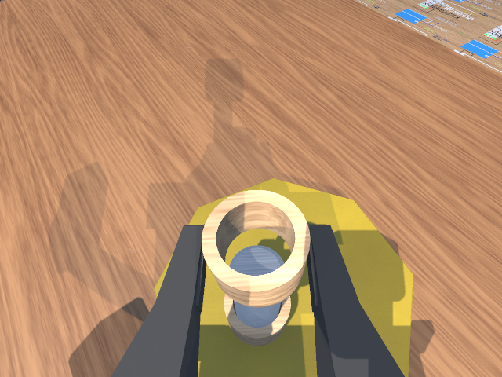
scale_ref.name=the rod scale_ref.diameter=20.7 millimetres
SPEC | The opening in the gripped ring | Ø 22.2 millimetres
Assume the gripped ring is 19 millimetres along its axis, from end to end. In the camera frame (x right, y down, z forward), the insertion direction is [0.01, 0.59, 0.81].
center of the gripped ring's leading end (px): [258, 259]
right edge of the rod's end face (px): [280, 270]
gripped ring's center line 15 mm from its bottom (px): [256, 241]
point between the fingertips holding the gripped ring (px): [256, 228]
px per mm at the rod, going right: 2.8
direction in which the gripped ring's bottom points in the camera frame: [0.06, 0.54, 0.84]
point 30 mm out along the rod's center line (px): [257, 229]
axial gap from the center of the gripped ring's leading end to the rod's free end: 9 mm
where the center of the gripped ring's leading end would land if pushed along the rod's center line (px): [258, 269]
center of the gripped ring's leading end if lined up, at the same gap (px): [257, 259]
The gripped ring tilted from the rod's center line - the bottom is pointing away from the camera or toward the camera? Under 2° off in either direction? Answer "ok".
away
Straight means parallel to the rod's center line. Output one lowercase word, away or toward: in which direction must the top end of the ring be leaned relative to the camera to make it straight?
away
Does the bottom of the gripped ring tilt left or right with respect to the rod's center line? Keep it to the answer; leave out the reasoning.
right
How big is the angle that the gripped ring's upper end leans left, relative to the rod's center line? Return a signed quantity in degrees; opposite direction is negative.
3
